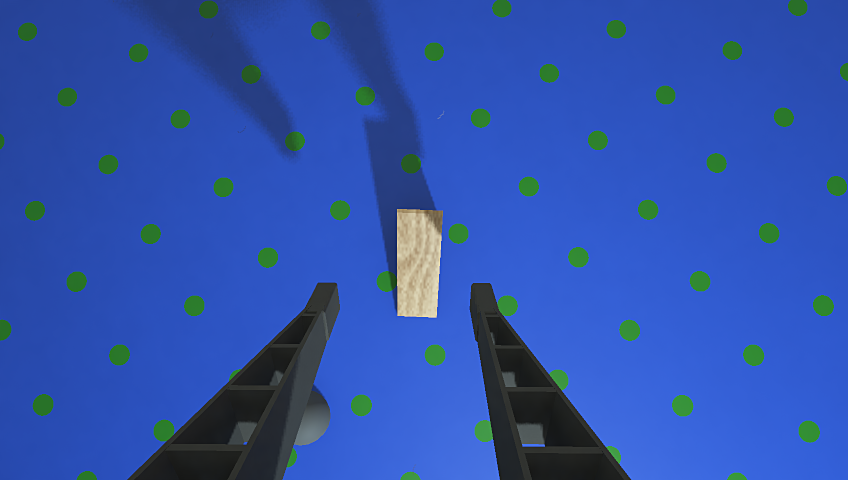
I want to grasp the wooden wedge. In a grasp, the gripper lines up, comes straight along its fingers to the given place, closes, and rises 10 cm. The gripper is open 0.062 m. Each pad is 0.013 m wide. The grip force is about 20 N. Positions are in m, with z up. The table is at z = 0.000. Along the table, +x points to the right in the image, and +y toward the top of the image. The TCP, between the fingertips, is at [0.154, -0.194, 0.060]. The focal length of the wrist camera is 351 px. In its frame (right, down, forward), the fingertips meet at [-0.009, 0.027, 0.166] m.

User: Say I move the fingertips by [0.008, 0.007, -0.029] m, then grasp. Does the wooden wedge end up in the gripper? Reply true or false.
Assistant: false

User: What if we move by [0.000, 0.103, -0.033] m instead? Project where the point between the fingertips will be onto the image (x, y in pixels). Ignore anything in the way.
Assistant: [408, 114]

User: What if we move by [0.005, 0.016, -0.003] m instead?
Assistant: [416, 261]

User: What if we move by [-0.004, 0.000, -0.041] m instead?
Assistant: [401, 290]

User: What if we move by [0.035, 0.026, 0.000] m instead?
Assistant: [478, 240]

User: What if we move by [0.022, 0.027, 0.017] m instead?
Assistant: [453, 237]

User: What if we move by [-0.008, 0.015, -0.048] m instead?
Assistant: [396, 265]

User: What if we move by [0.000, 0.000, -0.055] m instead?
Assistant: [409, 288]

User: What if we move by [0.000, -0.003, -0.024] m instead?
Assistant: [407, 298]
